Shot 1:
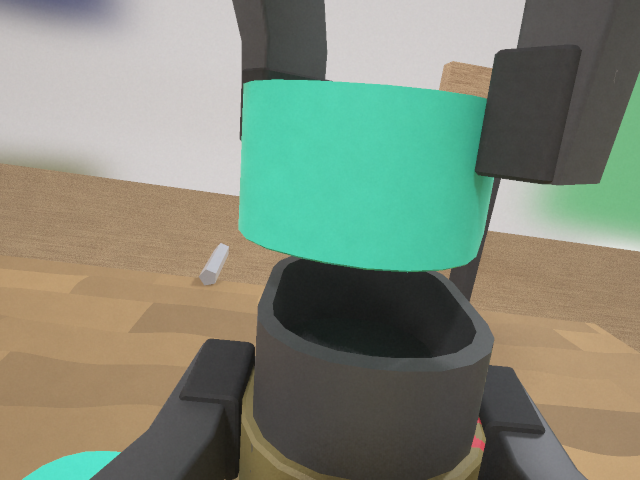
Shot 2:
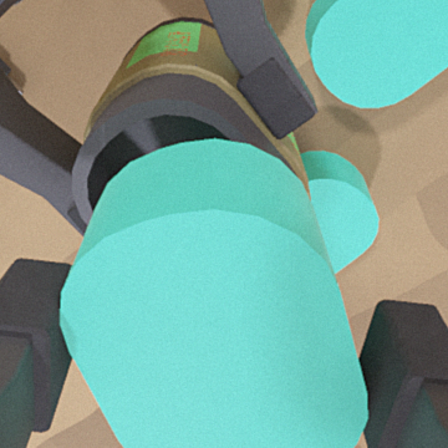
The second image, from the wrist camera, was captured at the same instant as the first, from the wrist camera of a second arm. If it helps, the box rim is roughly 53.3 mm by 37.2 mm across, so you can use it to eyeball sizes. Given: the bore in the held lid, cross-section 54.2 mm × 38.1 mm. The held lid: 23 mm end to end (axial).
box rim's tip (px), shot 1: [367, 292]
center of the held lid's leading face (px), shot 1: [371, 227]
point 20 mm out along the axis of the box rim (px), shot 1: [380, 183]
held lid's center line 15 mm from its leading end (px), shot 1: [381, 148]
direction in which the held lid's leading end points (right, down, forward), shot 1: [-0.09, 0.96, 0.26]
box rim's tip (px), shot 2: [195, 219]
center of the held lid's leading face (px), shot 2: [219, 276]
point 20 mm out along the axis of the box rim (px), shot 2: [191, 282]
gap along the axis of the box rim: 11 mm
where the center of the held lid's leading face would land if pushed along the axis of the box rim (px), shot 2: [218, 244]
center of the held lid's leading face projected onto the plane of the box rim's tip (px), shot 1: [365, 278]
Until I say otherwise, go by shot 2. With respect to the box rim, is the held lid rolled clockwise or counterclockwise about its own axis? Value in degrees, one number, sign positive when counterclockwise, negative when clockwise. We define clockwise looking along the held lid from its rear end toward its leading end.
-23
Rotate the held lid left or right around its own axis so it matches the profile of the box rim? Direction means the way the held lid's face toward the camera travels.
left
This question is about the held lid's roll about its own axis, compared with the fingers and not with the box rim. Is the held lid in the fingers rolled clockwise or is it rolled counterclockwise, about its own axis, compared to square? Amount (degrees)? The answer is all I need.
24° counterclockwise
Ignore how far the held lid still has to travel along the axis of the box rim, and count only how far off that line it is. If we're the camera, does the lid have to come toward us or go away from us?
toward us
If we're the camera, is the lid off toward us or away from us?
away from us
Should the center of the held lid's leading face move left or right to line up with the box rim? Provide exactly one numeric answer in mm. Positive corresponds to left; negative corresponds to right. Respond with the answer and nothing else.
+5
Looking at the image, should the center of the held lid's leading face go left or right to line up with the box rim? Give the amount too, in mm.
5 mm left
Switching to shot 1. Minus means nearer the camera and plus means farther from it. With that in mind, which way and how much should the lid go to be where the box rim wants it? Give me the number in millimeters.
-8 mm
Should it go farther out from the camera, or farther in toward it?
Farther in toward the camera, 8 mm.
